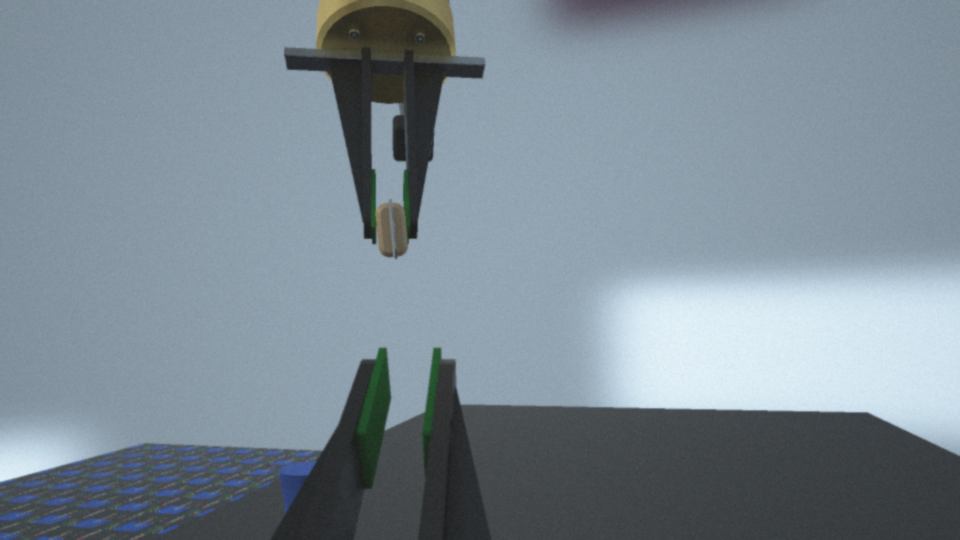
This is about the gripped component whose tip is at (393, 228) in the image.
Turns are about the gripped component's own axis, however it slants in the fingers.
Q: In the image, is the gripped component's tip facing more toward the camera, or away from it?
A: Toward

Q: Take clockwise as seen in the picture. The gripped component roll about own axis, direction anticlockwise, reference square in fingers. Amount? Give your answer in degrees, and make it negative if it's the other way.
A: 5

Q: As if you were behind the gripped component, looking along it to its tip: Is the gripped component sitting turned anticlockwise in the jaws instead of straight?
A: No

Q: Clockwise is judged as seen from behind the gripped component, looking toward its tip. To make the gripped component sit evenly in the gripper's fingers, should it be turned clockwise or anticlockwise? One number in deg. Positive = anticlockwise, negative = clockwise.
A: 5

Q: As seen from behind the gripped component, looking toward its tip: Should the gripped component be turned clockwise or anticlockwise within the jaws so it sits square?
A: Anticlockwise
